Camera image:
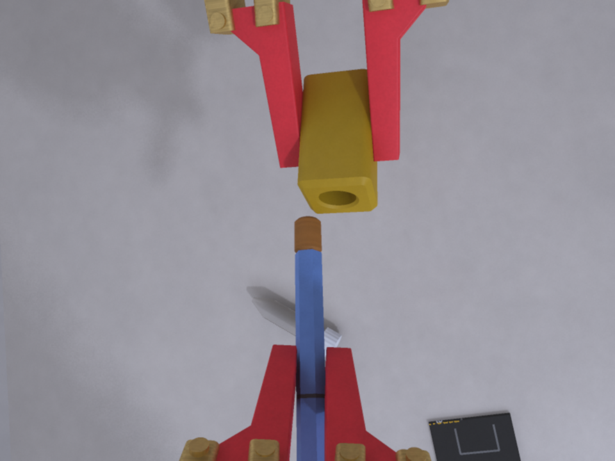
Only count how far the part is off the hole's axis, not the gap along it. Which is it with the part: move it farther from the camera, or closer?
Move it closer to the camera, 14.6 mm.
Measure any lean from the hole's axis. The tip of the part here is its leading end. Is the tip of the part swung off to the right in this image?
No.
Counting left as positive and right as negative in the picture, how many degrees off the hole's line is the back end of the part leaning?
-4°
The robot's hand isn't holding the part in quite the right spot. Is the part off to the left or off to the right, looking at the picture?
It's off to the left.
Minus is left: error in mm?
-9.7 mm
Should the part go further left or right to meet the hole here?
right
